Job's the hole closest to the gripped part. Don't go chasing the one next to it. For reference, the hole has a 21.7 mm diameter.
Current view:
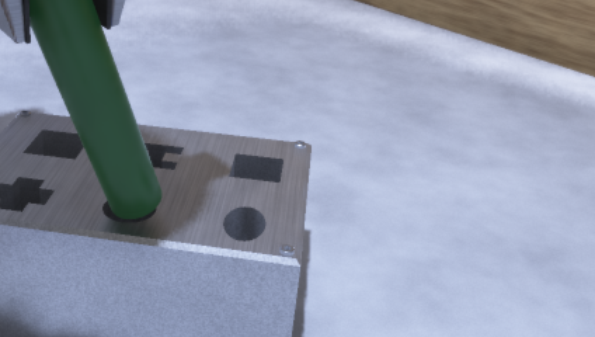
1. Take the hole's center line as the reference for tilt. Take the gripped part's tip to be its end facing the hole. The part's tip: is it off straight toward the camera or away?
Away, by 14°.
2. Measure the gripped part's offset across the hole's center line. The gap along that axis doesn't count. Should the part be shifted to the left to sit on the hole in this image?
Yes
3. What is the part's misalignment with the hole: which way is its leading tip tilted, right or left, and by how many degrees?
Right, 16 degrees
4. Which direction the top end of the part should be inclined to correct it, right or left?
It should be inclined to the right.
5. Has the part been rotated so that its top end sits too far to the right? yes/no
no
